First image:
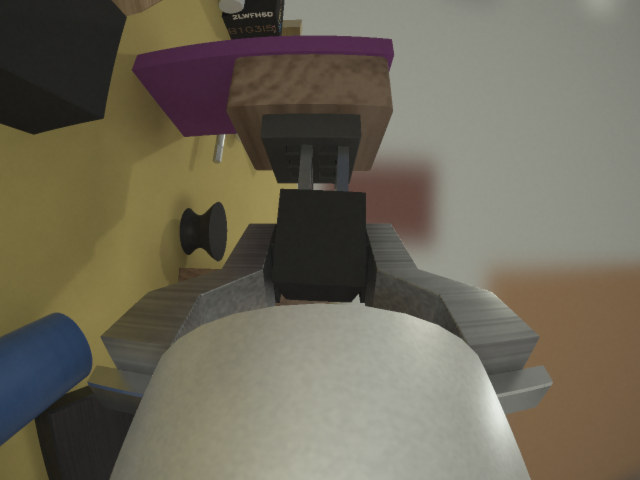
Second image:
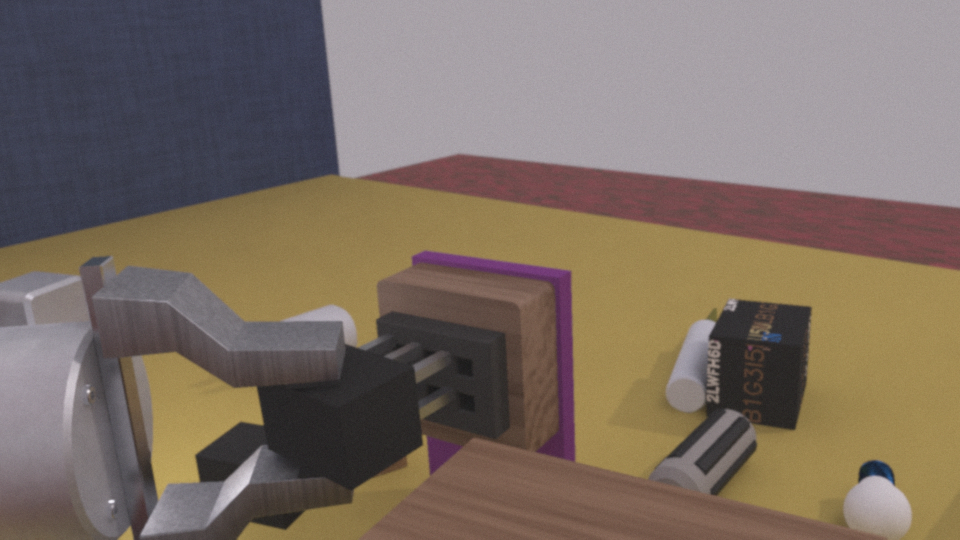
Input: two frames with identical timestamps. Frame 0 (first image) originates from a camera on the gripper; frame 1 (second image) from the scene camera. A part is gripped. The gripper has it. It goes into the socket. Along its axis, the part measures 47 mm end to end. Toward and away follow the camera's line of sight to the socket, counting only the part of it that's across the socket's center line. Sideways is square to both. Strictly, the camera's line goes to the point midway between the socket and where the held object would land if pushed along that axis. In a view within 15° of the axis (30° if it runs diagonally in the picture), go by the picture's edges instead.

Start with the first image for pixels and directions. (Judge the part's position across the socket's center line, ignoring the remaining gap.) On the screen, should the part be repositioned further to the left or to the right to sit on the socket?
It should be repositioned further to the left.

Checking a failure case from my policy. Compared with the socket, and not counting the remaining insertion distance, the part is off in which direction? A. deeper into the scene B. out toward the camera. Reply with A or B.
B

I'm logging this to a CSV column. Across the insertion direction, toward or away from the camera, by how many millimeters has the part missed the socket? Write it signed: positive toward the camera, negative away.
3

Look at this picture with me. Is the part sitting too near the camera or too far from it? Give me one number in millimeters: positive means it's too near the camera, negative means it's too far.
+3 mm

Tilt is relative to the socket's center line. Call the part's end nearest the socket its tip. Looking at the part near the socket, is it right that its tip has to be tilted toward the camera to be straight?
Yes

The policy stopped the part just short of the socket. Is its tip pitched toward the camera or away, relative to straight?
Its tip is pitched away from the camera.

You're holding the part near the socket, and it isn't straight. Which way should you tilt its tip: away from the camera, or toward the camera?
toward

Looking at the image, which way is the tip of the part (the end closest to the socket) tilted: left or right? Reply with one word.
right
